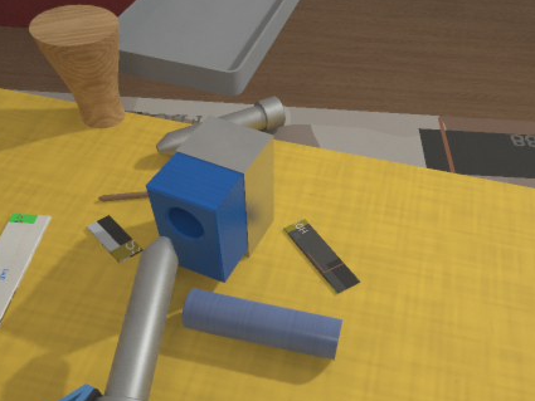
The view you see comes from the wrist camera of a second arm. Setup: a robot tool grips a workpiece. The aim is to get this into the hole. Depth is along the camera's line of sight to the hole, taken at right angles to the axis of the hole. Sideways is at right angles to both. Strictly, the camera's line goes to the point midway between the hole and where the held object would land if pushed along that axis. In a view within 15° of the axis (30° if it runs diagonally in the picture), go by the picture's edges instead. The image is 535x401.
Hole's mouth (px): [184, 224]
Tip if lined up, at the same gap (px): [166, 247]
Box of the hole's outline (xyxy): [166, 209, 202, 239]
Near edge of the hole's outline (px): [191, 216]
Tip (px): [164, 240]
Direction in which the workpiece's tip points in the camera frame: [0.04, -0.87, 0.49]
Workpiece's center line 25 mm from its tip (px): [153, 283]
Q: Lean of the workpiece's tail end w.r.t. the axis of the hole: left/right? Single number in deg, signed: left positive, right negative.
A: -20
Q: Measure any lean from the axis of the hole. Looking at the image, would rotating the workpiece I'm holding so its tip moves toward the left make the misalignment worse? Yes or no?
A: Yes
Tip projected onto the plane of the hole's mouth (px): [182, 217]
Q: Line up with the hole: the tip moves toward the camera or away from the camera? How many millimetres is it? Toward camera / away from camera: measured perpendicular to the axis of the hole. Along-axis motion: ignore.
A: 4 mm away
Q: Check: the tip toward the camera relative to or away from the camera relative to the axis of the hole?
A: Toward
